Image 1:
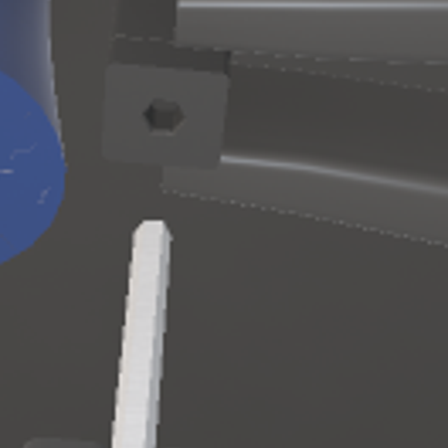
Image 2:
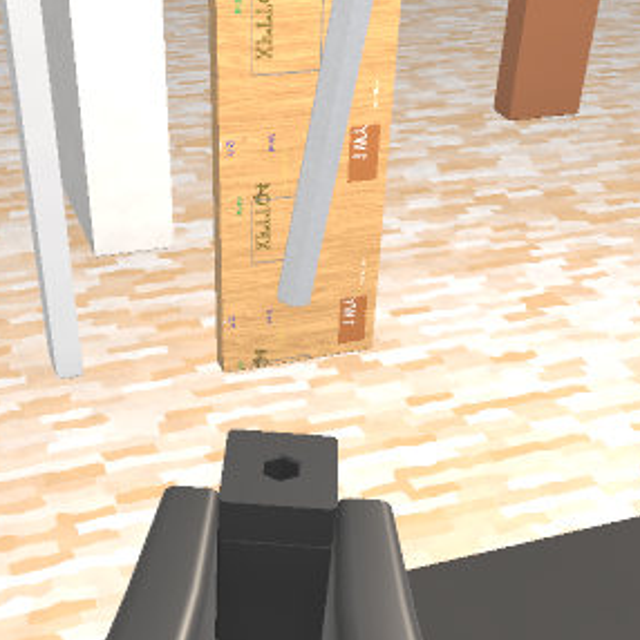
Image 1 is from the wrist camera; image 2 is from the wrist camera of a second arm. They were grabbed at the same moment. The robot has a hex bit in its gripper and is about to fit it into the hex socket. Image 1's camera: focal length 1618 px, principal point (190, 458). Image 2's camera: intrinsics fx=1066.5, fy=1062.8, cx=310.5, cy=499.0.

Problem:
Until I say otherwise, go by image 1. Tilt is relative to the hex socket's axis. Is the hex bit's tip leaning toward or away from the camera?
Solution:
It's leaning away from the camera.
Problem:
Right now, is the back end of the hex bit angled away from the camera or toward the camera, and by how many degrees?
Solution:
Toward the camera, 7 degrees
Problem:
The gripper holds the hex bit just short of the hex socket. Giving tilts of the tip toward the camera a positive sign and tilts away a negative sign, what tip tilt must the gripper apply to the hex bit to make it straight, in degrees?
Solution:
+7°
